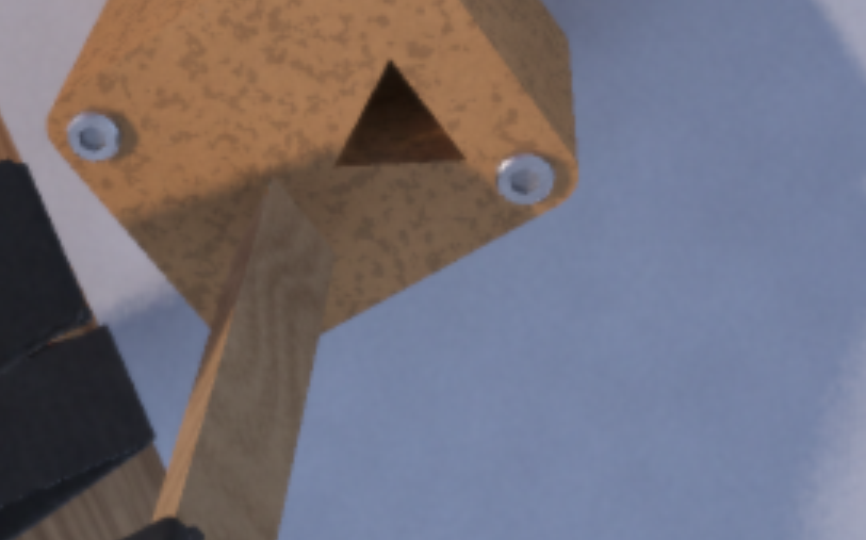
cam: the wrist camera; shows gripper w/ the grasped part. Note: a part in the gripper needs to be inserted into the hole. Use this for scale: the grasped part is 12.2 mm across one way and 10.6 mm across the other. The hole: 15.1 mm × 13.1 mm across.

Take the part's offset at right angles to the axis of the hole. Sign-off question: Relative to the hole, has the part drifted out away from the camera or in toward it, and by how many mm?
Out away from the camera, 13 mm
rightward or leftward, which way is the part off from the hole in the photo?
leftward
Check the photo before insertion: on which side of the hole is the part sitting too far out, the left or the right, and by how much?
The left, 11 mm
